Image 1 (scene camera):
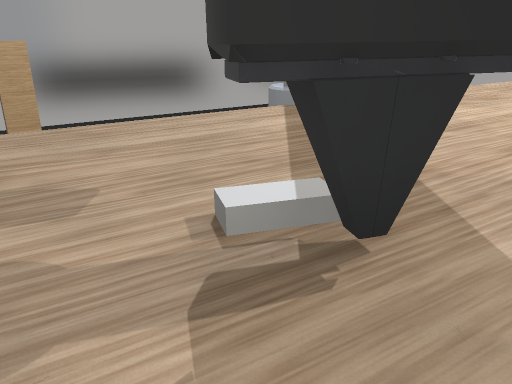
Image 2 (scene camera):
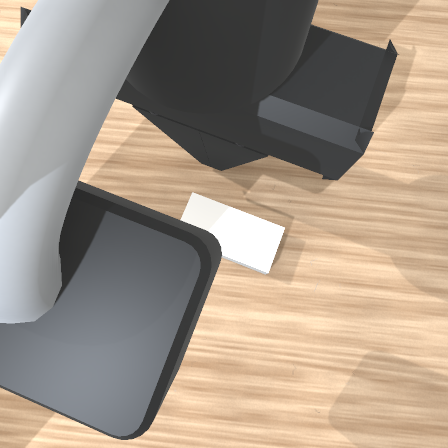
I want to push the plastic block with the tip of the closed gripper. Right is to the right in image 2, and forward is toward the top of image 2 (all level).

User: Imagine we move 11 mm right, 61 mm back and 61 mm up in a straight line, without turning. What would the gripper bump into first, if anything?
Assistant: Nothing
